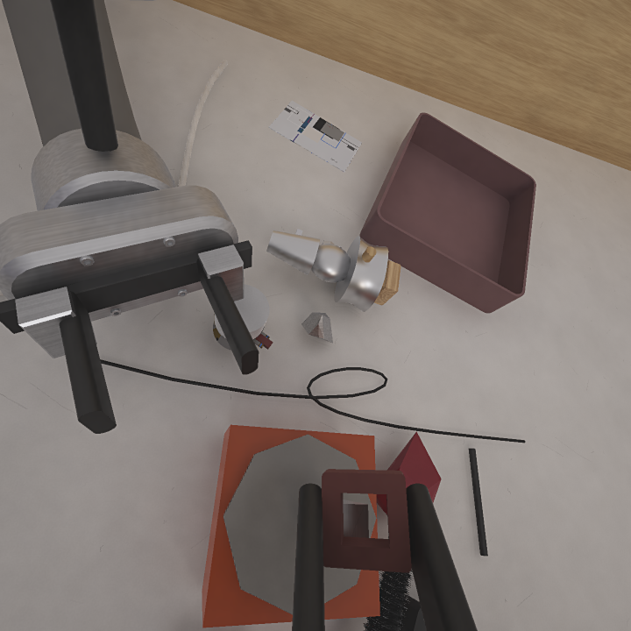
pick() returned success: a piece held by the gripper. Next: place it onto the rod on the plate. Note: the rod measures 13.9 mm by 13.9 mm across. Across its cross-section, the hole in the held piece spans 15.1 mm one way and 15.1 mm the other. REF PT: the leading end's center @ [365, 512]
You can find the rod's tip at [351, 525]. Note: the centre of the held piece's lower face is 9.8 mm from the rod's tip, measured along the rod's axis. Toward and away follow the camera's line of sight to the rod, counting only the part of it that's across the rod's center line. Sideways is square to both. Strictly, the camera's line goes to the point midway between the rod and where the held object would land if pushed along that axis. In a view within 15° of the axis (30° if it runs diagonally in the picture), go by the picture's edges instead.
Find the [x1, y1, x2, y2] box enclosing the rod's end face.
[332, 503, 369, 548]
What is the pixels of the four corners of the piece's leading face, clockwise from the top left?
[325, 468], [402, 470], [409, 561], [326, 556]
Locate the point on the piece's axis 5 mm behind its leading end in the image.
[364, 516]
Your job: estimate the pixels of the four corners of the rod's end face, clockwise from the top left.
[333, 503], [368, 504], [369, 548], [332, 548]
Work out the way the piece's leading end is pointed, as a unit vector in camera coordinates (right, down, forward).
[0.16, 0.29, 0.94]
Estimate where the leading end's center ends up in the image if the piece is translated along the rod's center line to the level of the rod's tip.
[354, 510]
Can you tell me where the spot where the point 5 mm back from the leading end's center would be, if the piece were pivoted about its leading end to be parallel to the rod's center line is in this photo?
[371, 514]
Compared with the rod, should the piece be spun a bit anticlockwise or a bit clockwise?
clockwise
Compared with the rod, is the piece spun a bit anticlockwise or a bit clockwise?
anticlockwise
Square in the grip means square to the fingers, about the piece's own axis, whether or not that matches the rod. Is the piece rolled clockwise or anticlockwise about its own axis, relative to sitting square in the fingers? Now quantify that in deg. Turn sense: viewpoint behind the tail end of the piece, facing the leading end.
0 deg
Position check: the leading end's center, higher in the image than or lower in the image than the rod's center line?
Higher
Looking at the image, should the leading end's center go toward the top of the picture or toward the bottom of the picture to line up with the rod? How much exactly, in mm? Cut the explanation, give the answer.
5.2 mm down
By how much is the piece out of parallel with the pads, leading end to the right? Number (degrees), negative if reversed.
9
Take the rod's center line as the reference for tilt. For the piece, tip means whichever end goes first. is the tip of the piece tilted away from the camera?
yes
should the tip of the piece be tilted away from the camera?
no
